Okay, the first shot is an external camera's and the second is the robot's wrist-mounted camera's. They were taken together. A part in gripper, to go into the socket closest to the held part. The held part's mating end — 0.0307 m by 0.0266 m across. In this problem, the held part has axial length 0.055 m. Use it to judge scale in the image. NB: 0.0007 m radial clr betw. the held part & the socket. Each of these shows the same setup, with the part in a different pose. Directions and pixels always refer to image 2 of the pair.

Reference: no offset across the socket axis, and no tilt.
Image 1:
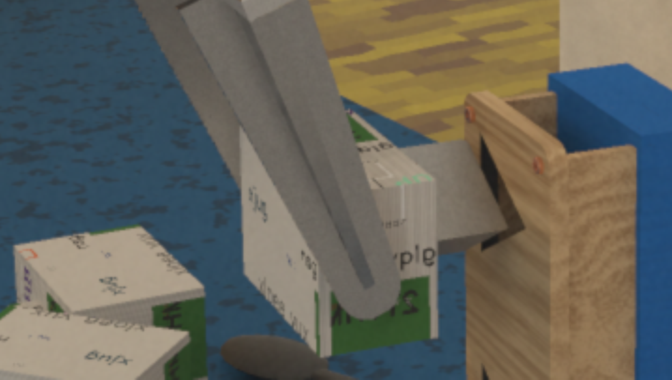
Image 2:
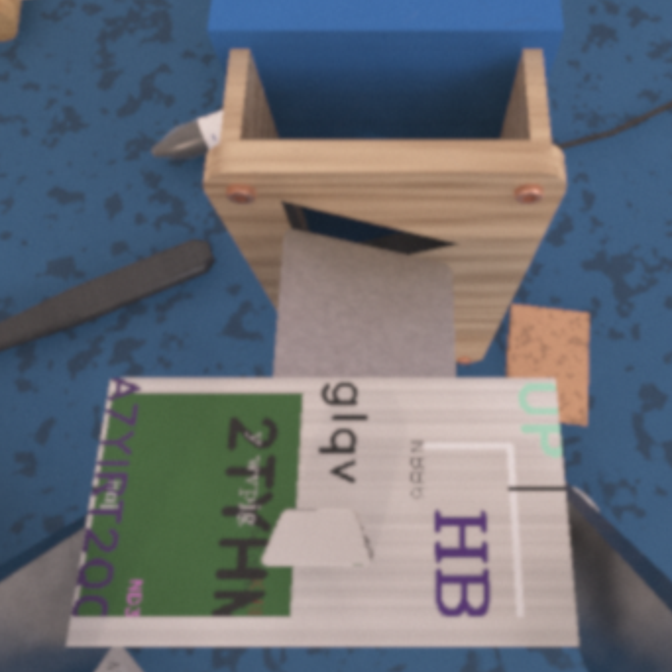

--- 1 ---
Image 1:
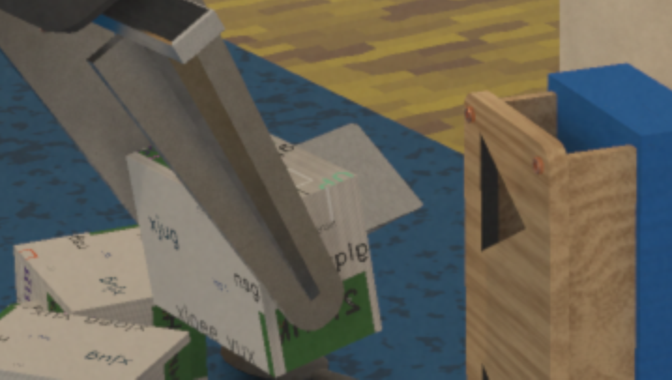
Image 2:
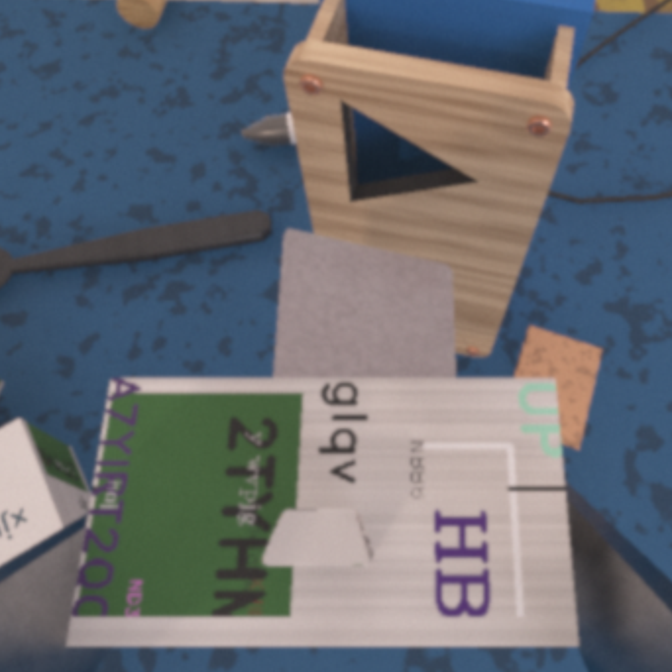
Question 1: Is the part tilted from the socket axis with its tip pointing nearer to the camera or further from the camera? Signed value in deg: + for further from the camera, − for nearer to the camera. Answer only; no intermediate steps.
-5.6
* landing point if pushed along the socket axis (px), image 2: [391, 134]

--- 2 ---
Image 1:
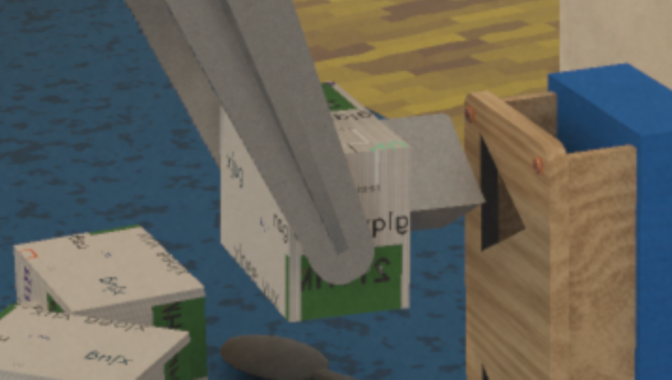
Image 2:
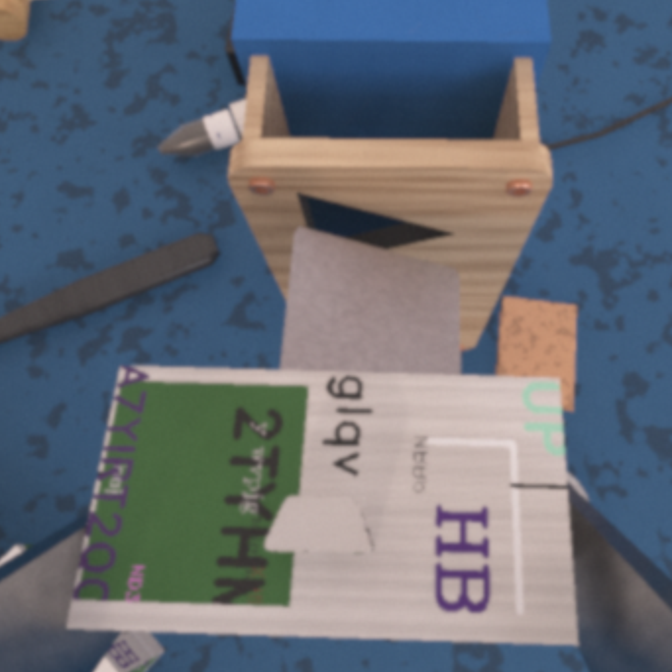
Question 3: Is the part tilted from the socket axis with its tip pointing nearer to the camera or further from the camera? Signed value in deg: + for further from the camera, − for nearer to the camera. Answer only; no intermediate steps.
1.8
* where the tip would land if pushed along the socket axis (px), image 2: [360, 215]

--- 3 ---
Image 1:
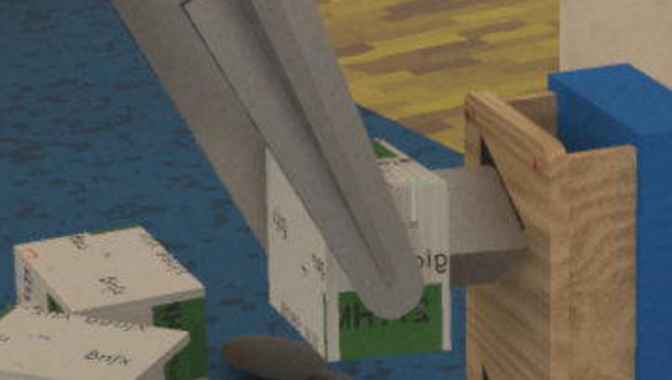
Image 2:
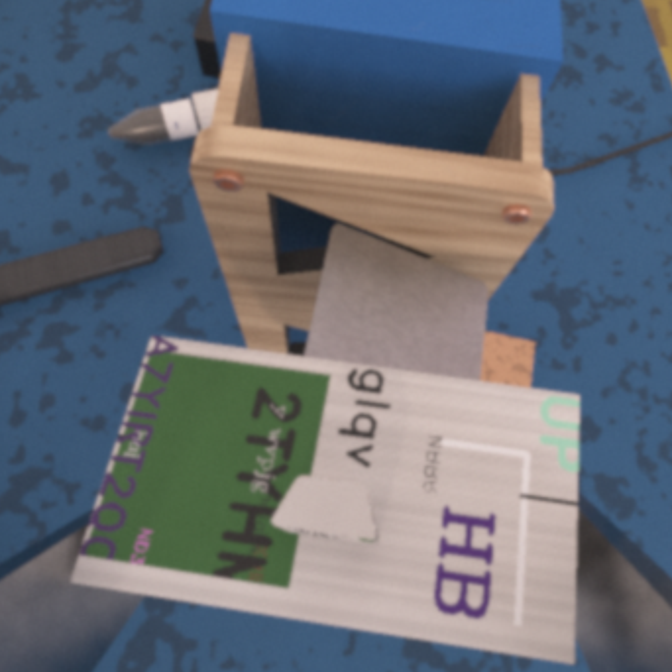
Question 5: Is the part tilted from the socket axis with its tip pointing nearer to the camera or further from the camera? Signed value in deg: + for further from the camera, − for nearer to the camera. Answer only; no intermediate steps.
2.2
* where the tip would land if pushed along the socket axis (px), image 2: [391, 259]
